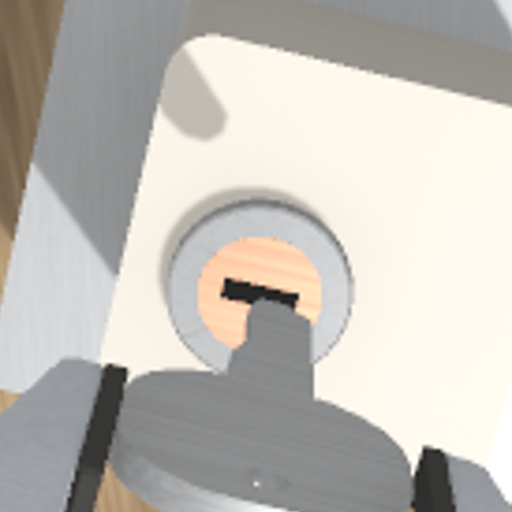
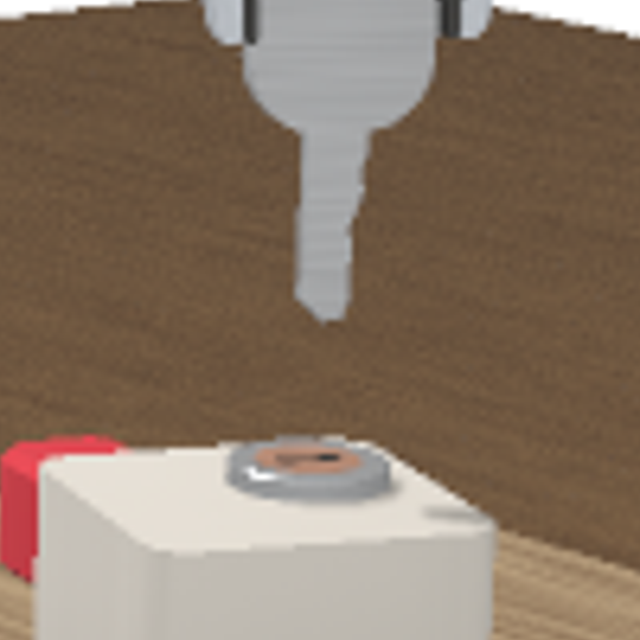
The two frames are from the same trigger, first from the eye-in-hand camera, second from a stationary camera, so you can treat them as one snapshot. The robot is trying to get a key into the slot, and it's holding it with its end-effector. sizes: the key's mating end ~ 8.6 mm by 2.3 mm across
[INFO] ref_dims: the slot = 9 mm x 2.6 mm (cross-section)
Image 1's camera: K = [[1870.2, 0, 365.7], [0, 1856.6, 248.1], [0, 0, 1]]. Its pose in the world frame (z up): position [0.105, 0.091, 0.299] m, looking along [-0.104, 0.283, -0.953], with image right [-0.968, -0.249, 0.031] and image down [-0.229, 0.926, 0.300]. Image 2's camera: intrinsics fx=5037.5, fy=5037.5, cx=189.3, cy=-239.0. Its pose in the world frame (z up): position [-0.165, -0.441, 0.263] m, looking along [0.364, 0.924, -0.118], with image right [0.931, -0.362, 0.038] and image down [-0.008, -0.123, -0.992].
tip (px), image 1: [270, 311]
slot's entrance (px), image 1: [259, 295]
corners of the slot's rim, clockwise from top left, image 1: [224, 276], [299, 294], [294, 314], [219, 297]
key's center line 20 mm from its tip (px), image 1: [266, 380]
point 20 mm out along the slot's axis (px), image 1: [255, 356]
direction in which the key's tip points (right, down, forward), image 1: [-0.03, -0.30, 0.95]
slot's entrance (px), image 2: [308, 459]
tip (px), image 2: [328, 319]
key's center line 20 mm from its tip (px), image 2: [334, 170]
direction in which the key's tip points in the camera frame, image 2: [-0.04, 0.99, 0.12]
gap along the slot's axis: 20.3 mm
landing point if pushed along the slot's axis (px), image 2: [321, 469]
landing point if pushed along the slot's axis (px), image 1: [273, 253]
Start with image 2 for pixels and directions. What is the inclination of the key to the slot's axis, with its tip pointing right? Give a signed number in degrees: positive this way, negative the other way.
0.0
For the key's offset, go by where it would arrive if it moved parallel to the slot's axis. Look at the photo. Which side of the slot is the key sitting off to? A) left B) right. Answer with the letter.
B
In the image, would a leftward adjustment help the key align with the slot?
Yes
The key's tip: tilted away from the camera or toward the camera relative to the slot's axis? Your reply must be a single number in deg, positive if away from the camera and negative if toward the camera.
0.0
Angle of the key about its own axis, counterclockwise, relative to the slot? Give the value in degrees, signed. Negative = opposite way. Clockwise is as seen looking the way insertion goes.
-2.1
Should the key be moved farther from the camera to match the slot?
Yes
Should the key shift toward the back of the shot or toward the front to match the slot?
Toward the back
